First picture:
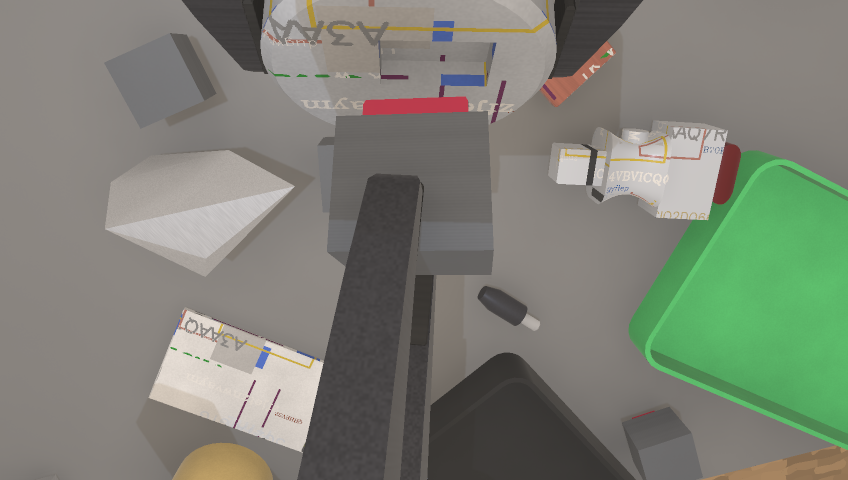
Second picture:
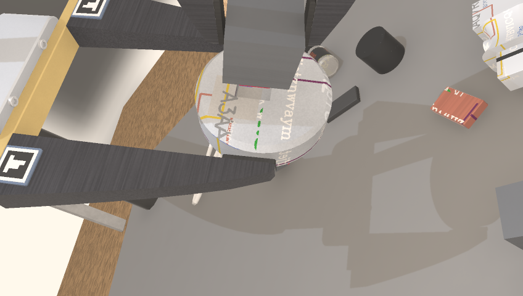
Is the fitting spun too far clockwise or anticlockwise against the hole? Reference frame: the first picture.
anticlockwise

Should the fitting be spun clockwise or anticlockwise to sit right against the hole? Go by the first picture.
clockwise

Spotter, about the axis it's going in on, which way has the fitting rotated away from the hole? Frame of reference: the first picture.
Counterclockwise

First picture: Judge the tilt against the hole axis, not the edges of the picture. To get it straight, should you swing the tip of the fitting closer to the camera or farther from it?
farther

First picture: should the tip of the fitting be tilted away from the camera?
yes

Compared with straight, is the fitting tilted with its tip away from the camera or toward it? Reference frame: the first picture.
It's tilted with its tip toward the camera.

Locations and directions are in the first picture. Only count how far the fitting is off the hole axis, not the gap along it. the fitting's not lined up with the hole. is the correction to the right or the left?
to the right

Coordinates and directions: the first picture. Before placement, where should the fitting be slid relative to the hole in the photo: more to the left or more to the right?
It should be slid more to the right.
